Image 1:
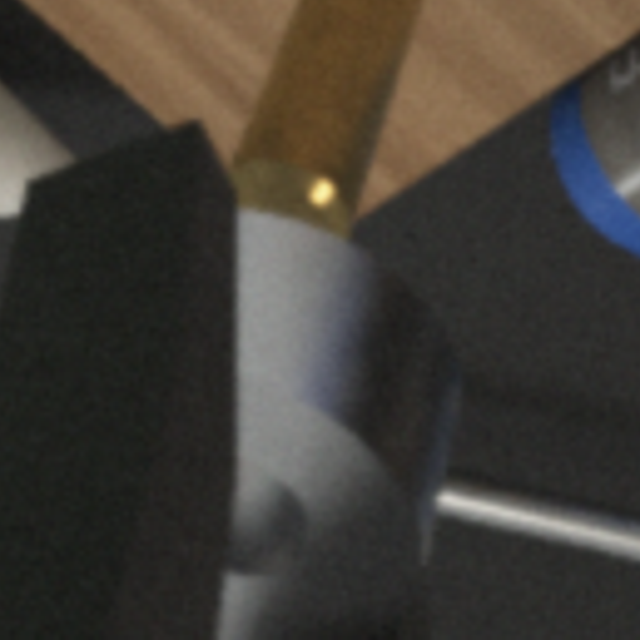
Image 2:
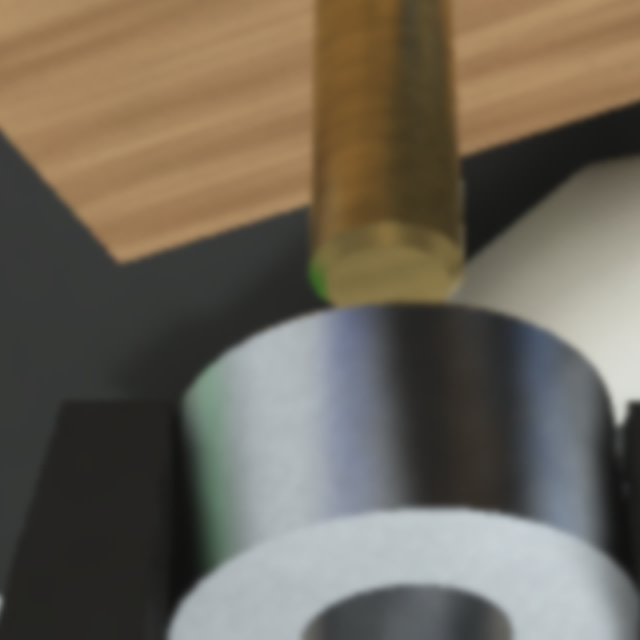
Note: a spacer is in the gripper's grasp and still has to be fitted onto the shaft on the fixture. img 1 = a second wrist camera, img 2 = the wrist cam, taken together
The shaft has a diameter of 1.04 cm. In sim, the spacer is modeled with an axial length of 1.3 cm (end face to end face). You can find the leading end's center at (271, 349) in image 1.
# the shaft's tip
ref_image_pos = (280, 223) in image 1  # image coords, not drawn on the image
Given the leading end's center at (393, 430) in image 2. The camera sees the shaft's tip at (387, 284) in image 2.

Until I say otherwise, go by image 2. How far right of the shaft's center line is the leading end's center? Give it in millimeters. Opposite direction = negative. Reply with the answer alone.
0.2
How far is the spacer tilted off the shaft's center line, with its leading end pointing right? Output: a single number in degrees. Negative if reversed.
-2
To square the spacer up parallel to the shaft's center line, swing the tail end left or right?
left
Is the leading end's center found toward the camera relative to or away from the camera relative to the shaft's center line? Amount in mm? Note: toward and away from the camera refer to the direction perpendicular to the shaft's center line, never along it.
2.9 mm toward
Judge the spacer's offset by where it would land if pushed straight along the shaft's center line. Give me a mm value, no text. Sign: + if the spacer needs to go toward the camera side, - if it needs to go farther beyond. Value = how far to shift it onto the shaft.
-2.9
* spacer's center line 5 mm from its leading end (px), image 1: (252, 407)
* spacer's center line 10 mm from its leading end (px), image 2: (403, 587)
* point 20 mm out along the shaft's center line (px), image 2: (392, 573)
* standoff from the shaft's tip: 12.5 mm
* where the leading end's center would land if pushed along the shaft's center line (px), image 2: (390, 257)
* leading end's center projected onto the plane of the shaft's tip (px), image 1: (315, 221)
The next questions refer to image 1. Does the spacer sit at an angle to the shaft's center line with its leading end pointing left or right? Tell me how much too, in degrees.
1° left
